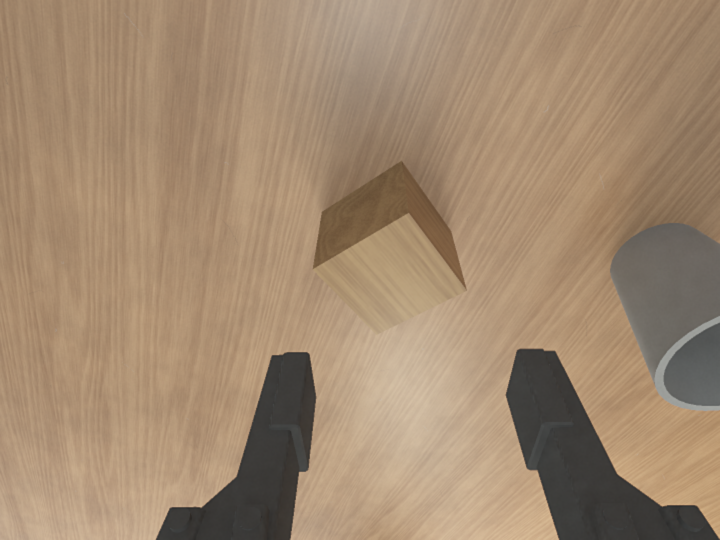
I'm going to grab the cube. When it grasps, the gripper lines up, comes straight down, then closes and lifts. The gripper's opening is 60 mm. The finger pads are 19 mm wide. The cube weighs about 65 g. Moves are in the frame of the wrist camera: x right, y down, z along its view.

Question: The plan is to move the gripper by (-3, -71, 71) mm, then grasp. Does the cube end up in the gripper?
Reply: No
